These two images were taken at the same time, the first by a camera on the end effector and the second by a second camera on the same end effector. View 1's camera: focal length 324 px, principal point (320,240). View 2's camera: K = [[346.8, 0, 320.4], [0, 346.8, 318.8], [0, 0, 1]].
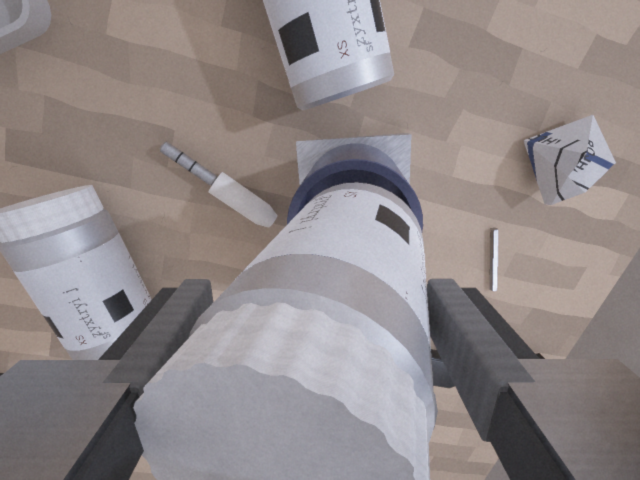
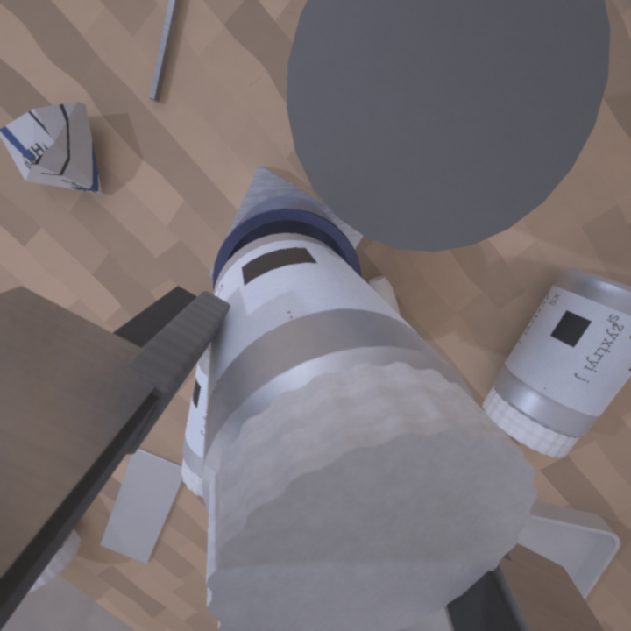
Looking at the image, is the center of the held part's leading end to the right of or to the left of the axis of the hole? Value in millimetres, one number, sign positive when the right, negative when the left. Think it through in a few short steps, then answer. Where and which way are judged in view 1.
Leading end at (357,243), hole at (353,228)
Gap along the axis ≈ 16.5 mm
Pushed straight in, it lands at (356,227)
Its miss has a component of 3.3 px to the right
Scale that way ≈ 2.51 px/mm
Offset = 3.3 / 2.51 = 1.3 mm
Answer: 1.3

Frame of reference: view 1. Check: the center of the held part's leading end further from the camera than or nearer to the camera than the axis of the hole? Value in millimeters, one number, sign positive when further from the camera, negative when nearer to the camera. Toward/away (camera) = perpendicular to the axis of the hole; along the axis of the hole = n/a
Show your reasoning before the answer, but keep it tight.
View 1: leading end at (357,243), hole at (353,228)
View 2: leading end at (285,300), hole at (288,285)
Let g be the gap along the axis, d the offset away from view 1's camera, and s the offset to the right in view 1
s ≈ 1.3 mm
In view 1 it looks 5.3 mm out along the axis: 0.35 g + 0.94 d - 0.01 s = 5.3
In view 2 it looks 4.8 mm out along the axis: 0.31 g - 0.82 d - 0.49 s = 4.8
Solving: g = 16.4 mm, d = -0.4 mm
Answer: -0.4

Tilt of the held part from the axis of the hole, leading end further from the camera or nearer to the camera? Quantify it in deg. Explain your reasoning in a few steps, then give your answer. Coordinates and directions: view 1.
Leading end at (357,243)
50 mm back along its center line: (322,336)
If it were straight, that would be at (358,335)
The difference has a component of 4.3 px further from the camera
At about 3.78 px/mm, that's 4.3 / 3.78 = 1.1 mm
Its tail end leans asin(1.1 / 50) = 1° that way, so its leading end points nearer to the camera
Answer: 1° nearer
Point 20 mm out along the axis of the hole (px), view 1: (353,248)
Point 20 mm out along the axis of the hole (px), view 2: (289,305)
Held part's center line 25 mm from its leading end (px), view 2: (300,339)
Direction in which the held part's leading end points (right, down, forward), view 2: [-0.24, -0.44, 0.86]
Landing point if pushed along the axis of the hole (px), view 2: (285,285)

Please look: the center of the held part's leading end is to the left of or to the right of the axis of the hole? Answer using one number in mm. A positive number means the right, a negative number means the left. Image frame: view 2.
-1.3

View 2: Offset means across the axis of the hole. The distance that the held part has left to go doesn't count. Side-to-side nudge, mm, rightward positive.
1.3 mm
